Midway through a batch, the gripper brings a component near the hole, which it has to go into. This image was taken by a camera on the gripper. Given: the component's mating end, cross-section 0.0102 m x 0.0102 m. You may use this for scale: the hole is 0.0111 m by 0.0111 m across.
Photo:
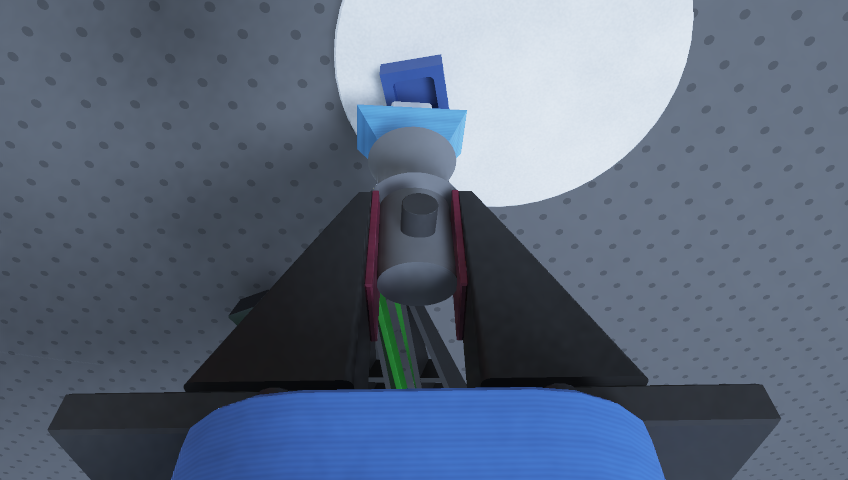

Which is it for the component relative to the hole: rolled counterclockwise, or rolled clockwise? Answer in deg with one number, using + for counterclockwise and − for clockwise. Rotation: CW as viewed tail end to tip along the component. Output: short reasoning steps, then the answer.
Across its tip, its midline runs from (391, 118) to (429, 120)
Matched to the hole, that would run from (391, 122) to (429, 116)
So it's rolled about 14° clockwise
Answer: -14
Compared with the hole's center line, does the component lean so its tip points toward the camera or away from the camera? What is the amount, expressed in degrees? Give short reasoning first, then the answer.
If it were straight, the component would be seen about 30° from end-on
It's seen about 29° from end-on
Its tail end leans 30 - 29 = 1° toward the camera, so its tip points away from the camera
Answer: 1 deg away
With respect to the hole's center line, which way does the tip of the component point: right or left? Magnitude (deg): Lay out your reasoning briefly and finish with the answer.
Tip at (410, 119)
50 mm back along its center line: (416, 249)
If it were straight, that would be at (411, 253)
The difference has a component of 4.8 px right
At about 5.26 px/mm, that's 4.8 / 5.26 = 0.9 mm
Its tail end leans asin(0.9 / 50) = 1° that way, so its tip points left
Answer: 1 deg left
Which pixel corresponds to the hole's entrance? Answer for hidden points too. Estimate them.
(416, 98)
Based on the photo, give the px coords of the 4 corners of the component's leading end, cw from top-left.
(392, 101), (430, 103), (427, 137), (390, 135)
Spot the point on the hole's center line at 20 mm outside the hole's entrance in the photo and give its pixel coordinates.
(417, 137)
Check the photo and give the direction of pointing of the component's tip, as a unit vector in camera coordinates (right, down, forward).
[-0.04, -0.66, 0.75]
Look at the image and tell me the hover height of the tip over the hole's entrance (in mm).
11.0
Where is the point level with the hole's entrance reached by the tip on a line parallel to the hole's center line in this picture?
(410, 98)
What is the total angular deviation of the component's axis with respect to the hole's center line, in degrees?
2
